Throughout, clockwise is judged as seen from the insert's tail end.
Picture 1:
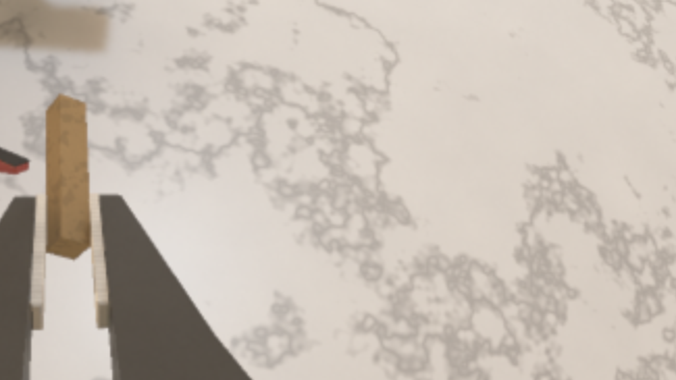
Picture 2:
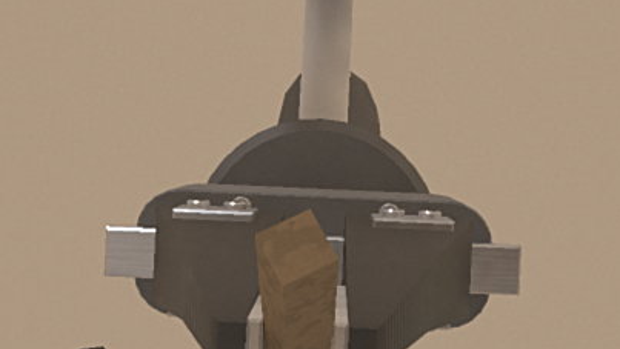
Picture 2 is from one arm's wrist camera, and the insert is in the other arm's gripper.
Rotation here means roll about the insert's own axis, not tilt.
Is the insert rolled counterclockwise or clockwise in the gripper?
Clockwise
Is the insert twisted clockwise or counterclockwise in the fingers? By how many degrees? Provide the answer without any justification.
Clockwise, 30 degrees
